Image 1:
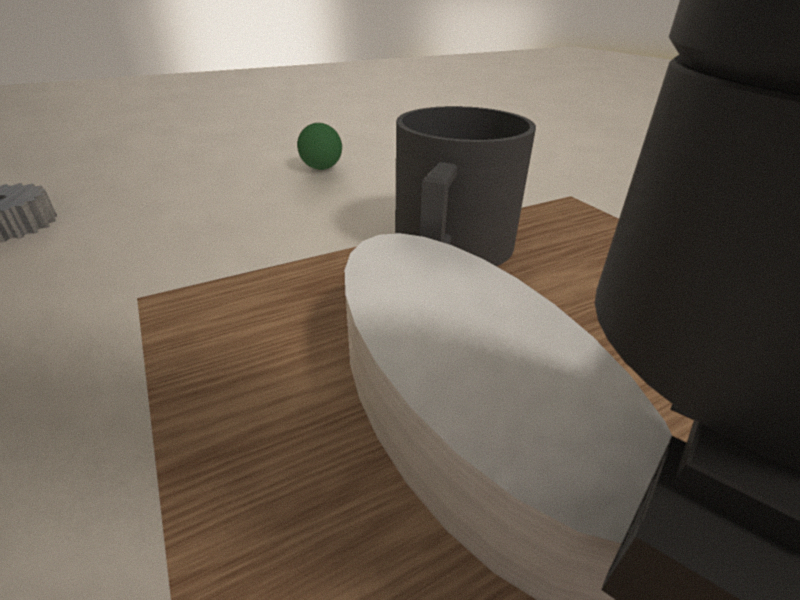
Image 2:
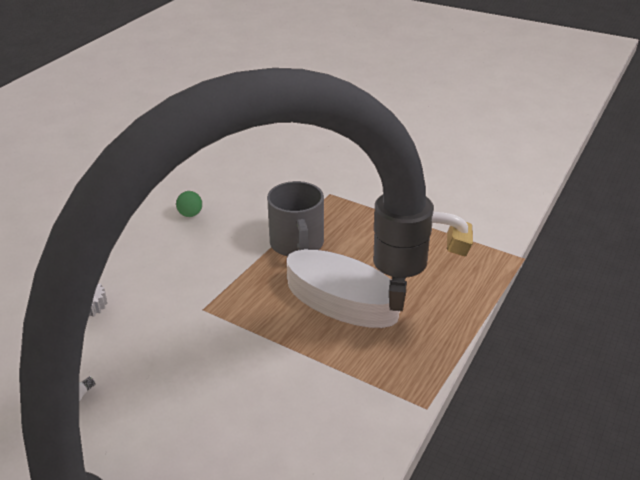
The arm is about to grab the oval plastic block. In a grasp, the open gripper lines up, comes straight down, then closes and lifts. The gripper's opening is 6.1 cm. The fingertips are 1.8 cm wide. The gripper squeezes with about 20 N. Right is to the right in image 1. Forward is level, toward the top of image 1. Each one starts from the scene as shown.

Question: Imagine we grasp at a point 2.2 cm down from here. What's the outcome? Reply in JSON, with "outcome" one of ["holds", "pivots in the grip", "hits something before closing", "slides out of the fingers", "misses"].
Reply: {"outcome": "slides out of the fingers"}

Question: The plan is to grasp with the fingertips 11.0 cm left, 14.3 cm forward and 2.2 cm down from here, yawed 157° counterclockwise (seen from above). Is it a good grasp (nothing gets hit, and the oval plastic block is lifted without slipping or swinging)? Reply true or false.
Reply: false

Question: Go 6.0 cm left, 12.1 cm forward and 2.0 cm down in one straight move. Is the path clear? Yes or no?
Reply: No
